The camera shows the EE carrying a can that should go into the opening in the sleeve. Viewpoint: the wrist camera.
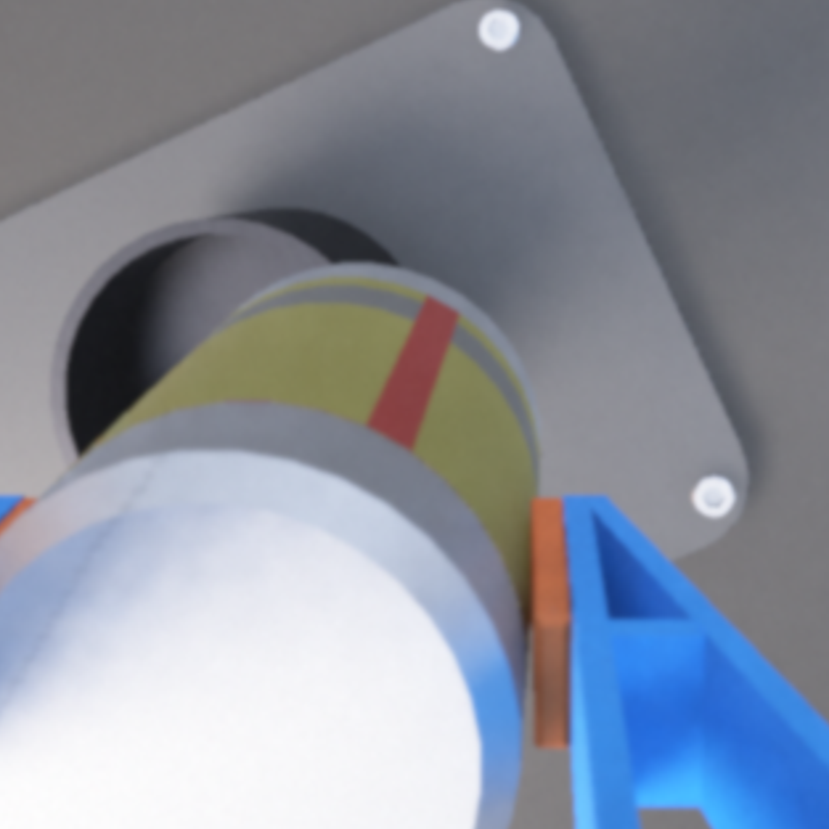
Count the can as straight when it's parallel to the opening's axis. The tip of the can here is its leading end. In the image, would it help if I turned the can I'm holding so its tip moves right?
Yes
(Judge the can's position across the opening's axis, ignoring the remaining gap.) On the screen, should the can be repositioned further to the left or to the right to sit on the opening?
It should be repositioned further to the left.
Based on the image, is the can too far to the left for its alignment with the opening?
No
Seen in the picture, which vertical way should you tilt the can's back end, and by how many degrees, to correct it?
Up, 7°
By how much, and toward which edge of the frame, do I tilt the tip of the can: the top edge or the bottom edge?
7° toward the bottom edge
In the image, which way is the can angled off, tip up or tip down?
Tip up
